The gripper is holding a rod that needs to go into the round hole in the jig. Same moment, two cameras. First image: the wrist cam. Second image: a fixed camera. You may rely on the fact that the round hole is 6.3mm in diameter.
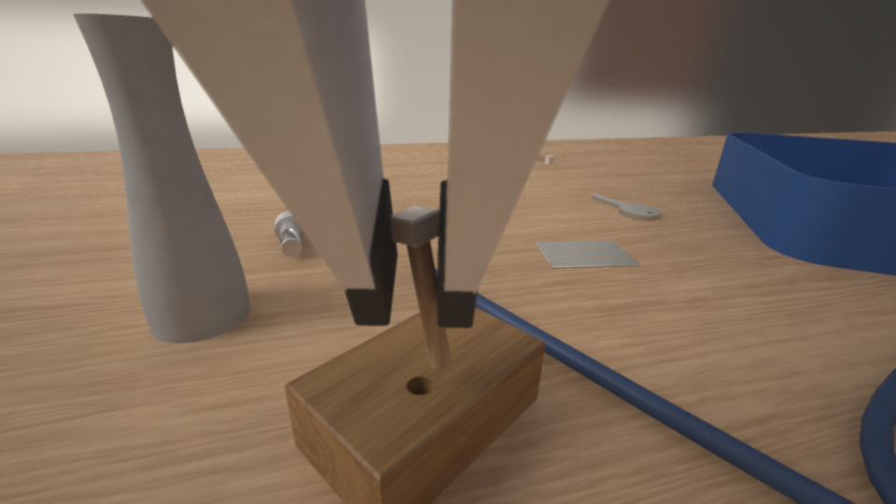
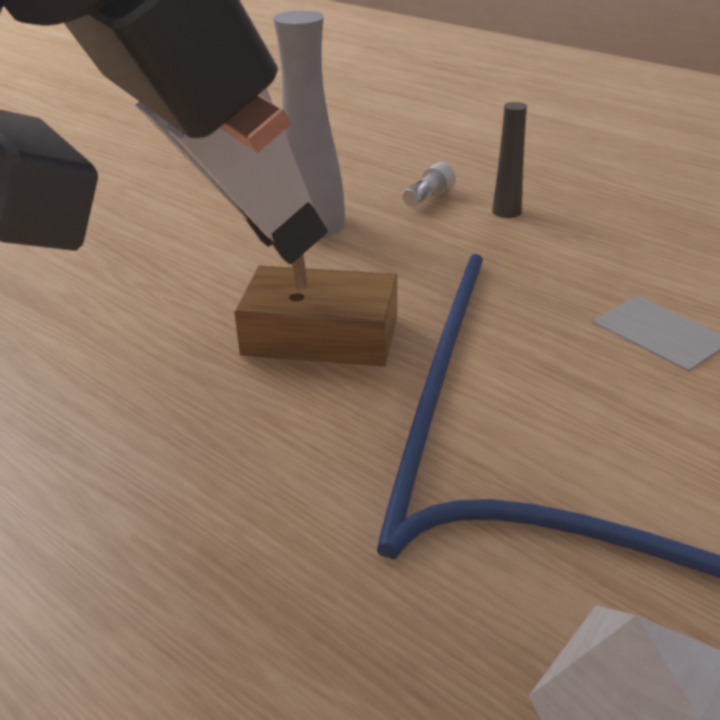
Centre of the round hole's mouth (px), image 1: [419, 385]
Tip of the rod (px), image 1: [440, 362]
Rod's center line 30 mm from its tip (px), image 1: [418, 242]
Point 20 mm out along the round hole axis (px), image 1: [419, 314]
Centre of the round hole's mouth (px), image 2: [296, 297]
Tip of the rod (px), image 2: [301, 286]
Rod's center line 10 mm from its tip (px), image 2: [298, 262]
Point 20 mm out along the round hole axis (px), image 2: [293, 252]
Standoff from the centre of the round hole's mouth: 7.3 mm
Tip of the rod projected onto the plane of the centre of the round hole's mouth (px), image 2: [302, 302]
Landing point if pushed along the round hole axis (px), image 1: [440, 386]
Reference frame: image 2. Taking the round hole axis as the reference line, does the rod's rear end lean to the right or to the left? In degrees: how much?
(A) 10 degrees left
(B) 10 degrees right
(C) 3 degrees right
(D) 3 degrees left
D
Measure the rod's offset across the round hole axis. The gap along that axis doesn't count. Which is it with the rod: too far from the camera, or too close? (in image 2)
Too close to the camera, 4.4 mm.
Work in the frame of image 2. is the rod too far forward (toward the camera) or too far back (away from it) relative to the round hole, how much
too far forward, 4.4 mm
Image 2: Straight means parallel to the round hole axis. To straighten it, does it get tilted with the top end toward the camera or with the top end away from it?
Top toward
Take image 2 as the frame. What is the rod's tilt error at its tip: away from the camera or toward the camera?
The tip is off by 9° toward the camera.
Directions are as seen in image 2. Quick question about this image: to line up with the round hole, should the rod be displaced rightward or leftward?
It should be displaced leftward.
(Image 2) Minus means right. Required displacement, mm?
2.1 mm
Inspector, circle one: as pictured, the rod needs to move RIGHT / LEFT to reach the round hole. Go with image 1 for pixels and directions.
Left
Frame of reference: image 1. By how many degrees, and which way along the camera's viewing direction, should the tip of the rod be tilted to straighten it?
2° away from the camera
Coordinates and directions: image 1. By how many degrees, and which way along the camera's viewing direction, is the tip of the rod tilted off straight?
2° toward the camera
